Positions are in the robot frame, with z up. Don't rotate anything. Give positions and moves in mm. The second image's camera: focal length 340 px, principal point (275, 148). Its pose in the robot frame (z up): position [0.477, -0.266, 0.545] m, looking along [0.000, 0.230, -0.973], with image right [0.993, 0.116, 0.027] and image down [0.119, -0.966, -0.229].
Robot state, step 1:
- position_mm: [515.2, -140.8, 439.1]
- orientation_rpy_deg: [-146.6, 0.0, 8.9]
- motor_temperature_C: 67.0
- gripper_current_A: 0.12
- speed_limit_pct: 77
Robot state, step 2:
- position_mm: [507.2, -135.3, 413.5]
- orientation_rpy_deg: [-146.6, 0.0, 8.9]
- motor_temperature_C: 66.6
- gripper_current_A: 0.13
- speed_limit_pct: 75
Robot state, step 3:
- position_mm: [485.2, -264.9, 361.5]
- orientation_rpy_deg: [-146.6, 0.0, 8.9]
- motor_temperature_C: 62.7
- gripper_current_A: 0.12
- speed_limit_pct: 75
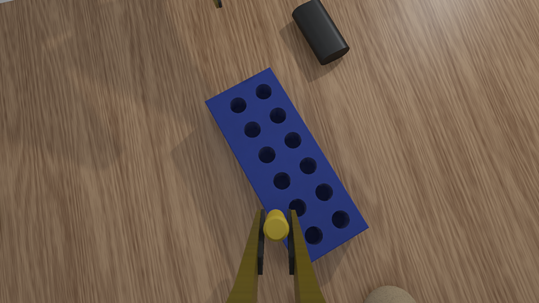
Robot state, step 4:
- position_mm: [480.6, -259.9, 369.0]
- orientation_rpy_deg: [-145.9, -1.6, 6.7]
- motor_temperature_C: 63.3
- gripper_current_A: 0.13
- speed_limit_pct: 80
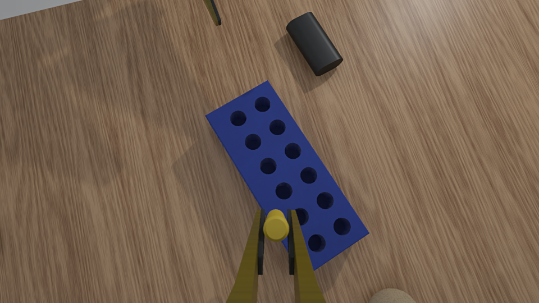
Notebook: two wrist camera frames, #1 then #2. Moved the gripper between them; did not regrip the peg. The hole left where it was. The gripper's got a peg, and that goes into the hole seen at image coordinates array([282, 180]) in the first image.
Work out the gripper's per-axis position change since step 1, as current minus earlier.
[-34.6, -119.1, -70.1]

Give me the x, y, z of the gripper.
[480.6, -259.9, 369.0]

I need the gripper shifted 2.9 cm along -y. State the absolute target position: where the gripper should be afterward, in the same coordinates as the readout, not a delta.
[480.6, -288.9, 369.0]

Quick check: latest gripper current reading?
0.13 A
